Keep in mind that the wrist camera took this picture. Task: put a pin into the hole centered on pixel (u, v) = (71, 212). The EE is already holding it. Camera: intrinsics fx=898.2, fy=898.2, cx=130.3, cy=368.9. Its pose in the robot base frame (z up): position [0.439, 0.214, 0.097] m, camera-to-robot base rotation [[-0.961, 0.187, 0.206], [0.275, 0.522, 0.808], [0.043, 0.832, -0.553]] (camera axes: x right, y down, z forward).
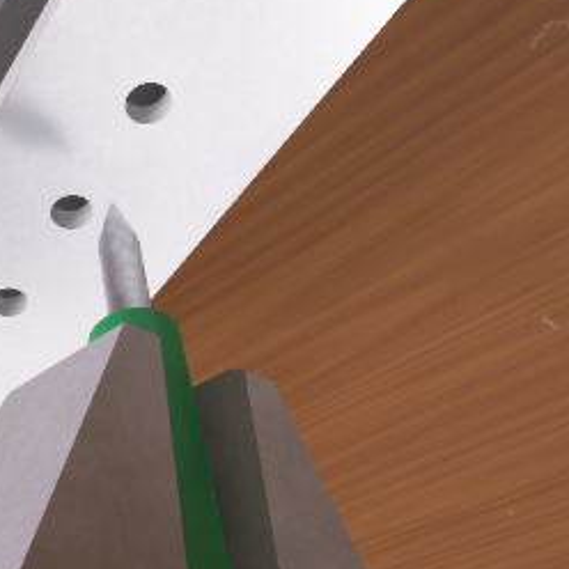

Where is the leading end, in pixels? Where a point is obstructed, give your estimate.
(112, 205)

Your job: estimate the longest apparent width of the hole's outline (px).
43 px

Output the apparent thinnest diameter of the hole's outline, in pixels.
34 px

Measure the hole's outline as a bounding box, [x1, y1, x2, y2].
[50, 195, 93, 229]

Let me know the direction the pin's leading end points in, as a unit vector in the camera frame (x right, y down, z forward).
[-0.11, -0.74, 0.66]

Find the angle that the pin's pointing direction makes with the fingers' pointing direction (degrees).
16°

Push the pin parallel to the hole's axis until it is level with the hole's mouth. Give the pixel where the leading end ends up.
(106, 170)

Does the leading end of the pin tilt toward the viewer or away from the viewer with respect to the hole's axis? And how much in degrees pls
away, 1°

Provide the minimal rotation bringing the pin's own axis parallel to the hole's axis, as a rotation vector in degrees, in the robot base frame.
[-1, 0, 0]

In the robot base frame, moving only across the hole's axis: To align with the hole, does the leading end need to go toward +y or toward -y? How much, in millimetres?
+y, 4.2 mm

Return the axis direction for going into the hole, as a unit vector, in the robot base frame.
[0.11, 0.09, -0.99]

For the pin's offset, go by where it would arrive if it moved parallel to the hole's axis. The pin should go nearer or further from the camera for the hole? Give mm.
Further, 5.3 mm.

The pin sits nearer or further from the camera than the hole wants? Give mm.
Nearer, 5.3 mm.

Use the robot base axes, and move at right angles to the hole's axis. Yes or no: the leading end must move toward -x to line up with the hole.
no

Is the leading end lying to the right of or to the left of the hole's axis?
right

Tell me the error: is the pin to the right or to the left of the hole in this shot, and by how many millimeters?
To the right, 4.6 millimeters
